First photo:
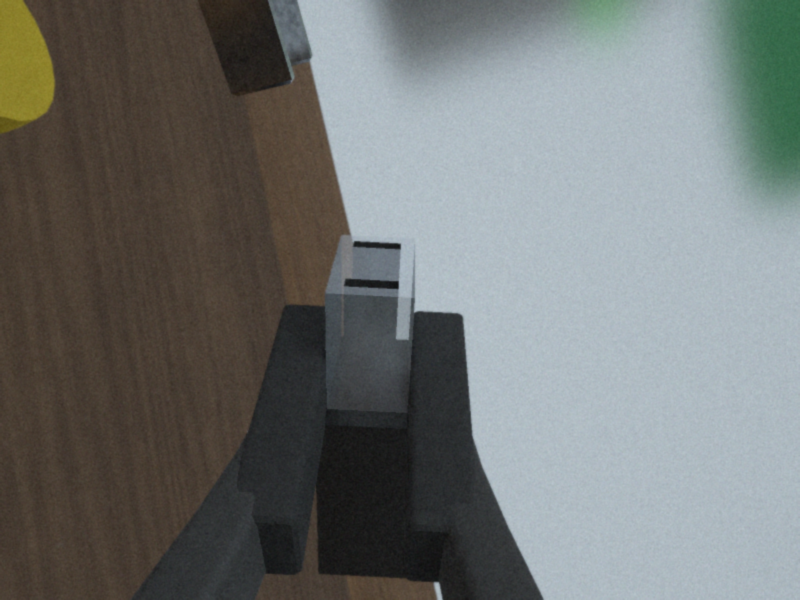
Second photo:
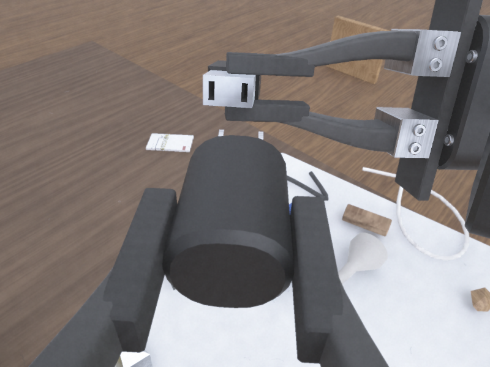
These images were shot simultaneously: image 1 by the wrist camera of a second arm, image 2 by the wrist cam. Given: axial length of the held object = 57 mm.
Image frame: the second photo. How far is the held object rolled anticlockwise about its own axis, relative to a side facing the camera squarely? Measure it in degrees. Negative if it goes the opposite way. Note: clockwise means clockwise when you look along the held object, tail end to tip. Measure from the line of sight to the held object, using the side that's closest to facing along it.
+3

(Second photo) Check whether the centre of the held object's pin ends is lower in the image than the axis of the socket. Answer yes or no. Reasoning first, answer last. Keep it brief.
Tip at [241, 138], socket at [227, 91]
Gap along the axis ≈ 25.2 mm
Pushed straight in, it lands at [246, 121]
Its miss has a component of 29.1 px toward the bottom of the picture
Scale that way ≈ 2.58 px/mm
Offset = 29.1 / 2.58 = 11.3 mm
Final answer: yes

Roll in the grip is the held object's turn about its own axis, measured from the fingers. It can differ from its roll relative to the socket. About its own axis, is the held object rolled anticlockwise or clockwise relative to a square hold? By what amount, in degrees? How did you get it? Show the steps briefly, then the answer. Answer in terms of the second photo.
Across its tip, its midline runs from [219, 137] to [262, 139]
Square in the fingers, that would run from [219, 137] to [262, 139]
So it's rolled about 0°
Final answer: 0°

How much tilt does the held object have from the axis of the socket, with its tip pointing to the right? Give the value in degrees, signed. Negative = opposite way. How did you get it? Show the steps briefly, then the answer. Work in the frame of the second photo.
Tip at [241, 138]
50 mm back along its center line: [229, 254]
If it were straight, that would be at [221, 204]
The difference has a component of 6.0 px to the right
At about 4.64 px/mm, that's 6.0 / 4.64 = 1.3 mm
Its tail end leans asin(1.3 / 50) = 1° that way, so its tip points to the left
Final answer: -1

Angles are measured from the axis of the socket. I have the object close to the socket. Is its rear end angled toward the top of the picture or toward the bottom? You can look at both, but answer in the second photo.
Bottom

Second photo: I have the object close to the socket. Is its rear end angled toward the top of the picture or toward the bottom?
Bottom

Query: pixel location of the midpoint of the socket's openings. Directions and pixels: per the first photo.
[374, 263]

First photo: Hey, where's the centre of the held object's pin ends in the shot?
[276, 76]

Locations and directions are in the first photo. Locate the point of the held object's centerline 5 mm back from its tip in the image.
[261, 27]

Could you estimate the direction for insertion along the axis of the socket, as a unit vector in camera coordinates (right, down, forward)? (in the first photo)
[-0.05, 0.88, 0.48]

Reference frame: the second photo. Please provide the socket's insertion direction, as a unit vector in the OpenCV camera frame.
[0.07, -0.38, 0.92]

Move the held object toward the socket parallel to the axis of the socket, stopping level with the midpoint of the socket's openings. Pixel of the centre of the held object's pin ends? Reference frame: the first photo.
[286, 283]
